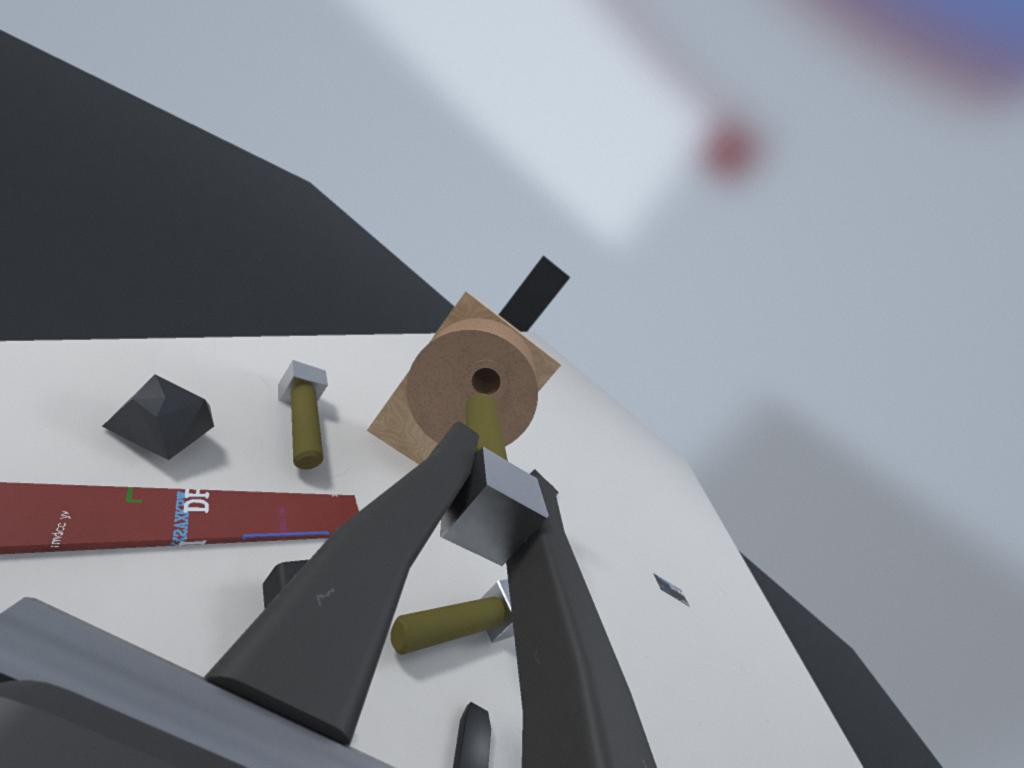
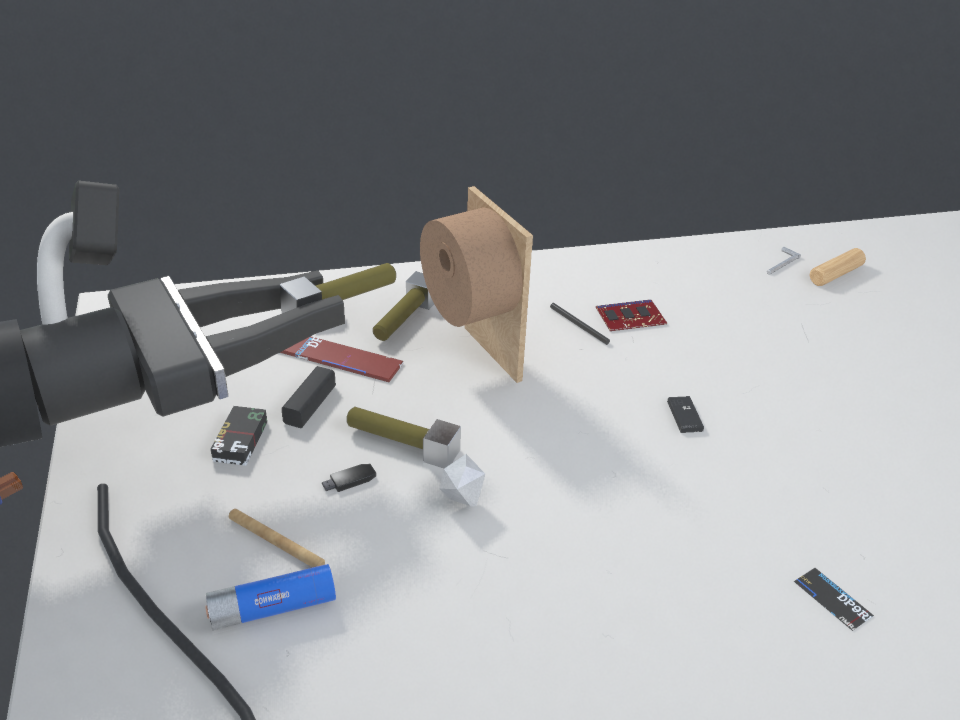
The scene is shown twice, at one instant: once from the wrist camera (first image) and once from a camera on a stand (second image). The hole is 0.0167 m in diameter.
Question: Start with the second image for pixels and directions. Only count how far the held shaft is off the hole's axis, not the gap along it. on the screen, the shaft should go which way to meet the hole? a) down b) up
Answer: a
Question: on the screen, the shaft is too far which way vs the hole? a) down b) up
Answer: b
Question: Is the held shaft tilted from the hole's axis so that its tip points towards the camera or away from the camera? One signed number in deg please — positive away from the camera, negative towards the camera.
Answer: 8.6
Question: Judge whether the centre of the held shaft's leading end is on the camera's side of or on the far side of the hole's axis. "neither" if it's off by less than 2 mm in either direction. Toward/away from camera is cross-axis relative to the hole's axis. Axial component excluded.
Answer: neither
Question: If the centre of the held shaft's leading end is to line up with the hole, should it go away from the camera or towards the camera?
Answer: away
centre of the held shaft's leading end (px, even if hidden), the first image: (480, 405)
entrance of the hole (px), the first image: (486, 381)
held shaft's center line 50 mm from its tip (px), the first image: (487, 466)
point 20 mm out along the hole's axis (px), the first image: (482, 393)
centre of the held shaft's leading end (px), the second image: (392, 272)
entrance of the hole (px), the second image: (444, 260)
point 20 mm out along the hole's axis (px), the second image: (419, 267)
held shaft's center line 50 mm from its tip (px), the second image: (328, 293)
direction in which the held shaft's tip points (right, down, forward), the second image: [0.78, -0.32, 0.54]
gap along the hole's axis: 41 mm
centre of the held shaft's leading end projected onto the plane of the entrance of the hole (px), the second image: (444, 258)
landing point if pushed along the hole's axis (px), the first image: (487, 379)
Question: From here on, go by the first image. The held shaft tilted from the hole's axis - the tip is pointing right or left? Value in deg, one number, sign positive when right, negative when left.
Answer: -9.0
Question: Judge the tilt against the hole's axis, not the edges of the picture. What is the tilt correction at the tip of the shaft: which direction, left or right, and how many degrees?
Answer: Right, 9.0°
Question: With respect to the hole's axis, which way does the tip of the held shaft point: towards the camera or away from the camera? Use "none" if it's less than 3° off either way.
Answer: none
